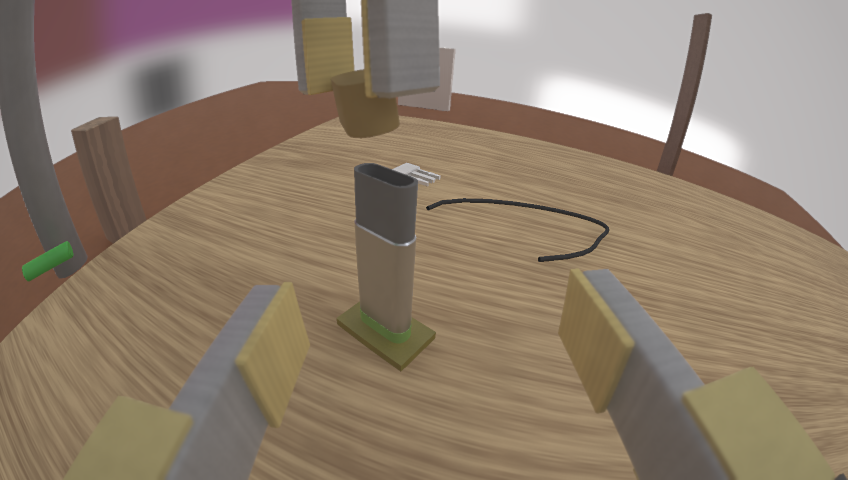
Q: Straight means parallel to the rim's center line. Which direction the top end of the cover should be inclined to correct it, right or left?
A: It should be inclined to the right.

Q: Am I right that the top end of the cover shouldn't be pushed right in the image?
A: No

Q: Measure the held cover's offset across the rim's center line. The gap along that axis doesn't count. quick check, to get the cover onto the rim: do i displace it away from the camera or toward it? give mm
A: away from the camera, 3.9 mm

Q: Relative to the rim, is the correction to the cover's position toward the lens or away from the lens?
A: Away from the lens

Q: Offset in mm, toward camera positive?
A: 3.9 mm

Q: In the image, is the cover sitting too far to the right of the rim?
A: No
